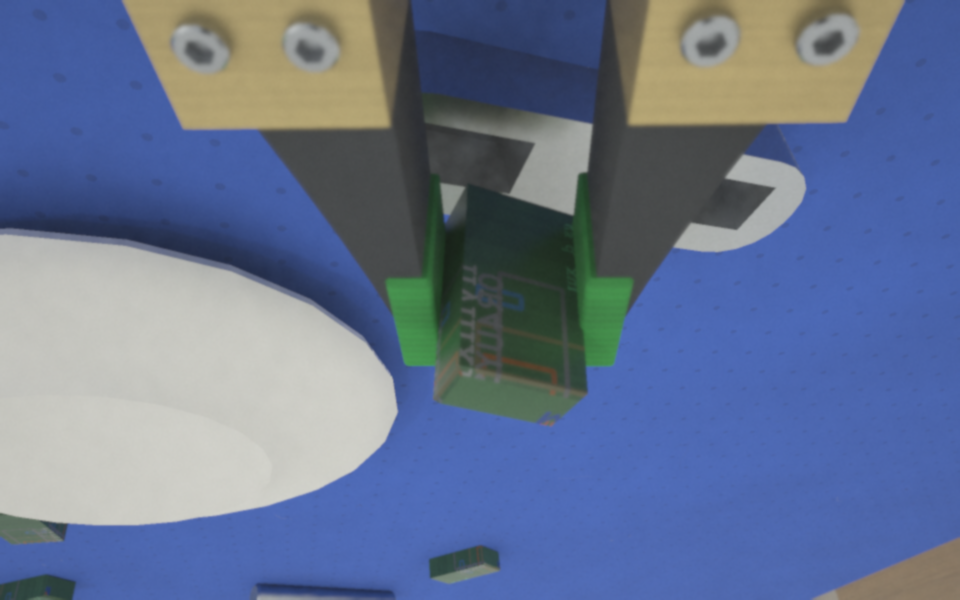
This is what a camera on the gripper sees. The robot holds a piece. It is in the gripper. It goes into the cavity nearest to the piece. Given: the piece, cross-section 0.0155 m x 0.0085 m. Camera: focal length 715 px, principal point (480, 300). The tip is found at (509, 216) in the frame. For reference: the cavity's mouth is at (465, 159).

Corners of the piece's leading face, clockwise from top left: (470, 184), (567, 213), (544, 244), (451, 218)
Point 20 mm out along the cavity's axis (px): (479, 269)
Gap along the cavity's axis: 11.3 mm
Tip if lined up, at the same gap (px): (473, 218)
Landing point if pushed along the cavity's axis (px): (499, 157)
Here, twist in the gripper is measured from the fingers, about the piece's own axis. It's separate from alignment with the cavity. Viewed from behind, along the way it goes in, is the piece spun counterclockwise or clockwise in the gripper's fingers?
clockwise
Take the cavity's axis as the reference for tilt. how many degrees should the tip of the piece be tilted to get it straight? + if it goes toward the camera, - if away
+2°
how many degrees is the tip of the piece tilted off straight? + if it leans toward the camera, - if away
-2°
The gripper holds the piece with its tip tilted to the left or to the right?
The tip is tilted to the right.
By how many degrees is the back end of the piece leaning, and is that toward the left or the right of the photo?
7°, toward the left.
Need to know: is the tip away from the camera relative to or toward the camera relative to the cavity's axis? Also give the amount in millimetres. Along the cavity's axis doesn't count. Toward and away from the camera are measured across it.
Away, 0.6 mm
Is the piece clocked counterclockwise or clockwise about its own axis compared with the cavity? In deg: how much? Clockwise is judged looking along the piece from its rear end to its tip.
Clockwise, 4°
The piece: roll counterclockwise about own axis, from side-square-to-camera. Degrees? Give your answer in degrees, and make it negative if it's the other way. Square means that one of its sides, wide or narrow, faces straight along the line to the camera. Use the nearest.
-24
